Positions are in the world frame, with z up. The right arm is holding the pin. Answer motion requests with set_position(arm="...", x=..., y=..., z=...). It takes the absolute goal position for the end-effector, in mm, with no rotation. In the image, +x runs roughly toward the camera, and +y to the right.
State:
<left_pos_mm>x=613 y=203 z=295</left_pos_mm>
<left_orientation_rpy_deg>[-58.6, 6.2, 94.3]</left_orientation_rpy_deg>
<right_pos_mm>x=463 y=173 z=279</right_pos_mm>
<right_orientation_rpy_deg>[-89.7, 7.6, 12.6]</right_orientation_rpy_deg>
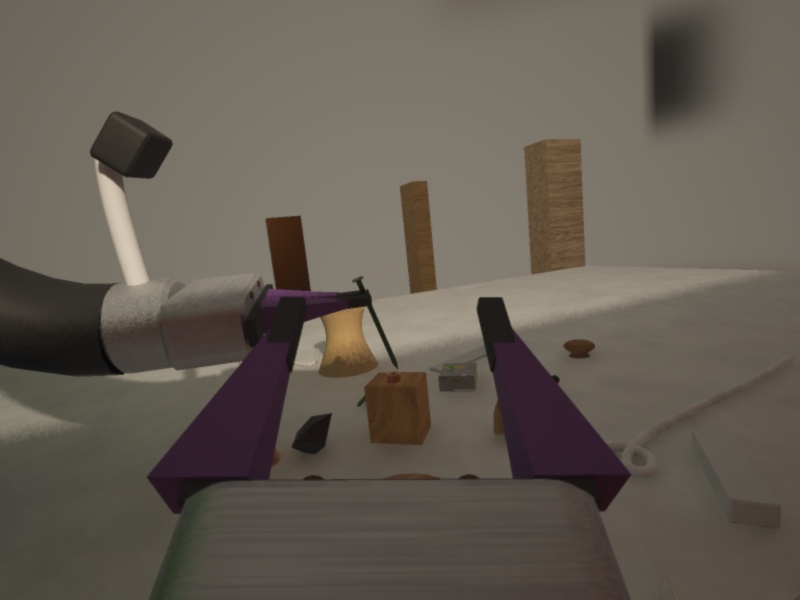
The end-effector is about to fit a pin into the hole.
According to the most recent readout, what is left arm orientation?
[-58.6, 6.2, 94.3]
